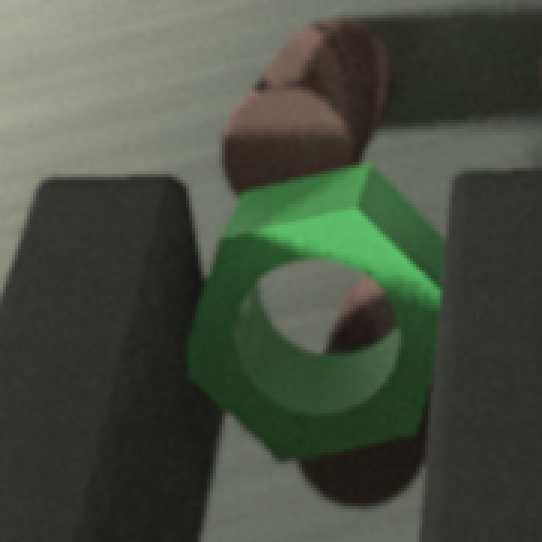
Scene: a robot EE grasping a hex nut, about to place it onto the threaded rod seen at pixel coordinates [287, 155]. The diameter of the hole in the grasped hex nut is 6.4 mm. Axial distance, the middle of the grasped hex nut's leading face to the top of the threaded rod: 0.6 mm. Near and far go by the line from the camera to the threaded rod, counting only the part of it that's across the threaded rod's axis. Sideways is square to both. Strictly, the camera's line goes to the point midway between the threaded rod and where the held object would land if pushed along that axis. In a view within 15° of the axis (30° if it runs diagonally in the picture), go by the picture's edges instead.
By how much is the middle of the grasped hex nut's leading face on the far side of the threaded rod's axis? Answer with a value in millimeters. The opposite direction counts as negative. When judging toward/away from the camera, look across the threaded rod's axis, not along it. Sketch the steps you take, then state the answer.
Leading end at (335, 282), threaded rod at (287, 155)
Gap along the axis ≈ 0.6 mm
Pushed straight on, it lands at (338, 278)
Its miss has a component of 86.0 px farther from the camera
Scale that way ≈ 23.51 px/mm
Offset = 86.0 / 23.51 = 3.7 mm
Answer: 3.7
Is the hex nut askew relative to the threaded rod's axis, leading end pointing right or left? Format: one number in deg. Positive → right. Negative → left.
-2
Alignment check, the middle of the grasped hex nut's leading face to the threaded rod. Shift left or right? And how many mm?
4.3 mm left
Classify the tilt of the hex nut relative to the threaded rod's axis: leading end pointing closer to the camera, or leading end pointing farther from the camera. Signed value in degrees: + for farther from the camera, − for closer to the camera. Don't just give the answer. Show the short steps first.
If it were straight, the hex nut would be seen about 20° from end-on
It's seen about 25° from end-on
Its tail end leans 25 - 20 = 5° farther from the camera, so its leading end points closer to the camera
Answer: -5
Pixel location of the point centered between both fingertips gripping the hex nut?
(335, 290)
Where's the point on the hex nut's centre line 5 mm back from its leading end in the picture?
(317, 336)
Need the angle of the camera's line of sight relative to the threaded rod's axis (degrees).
18
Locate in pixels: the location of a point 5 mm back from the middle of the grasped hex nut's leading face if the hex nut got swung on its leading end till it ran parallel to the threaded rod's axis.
(317, 325)
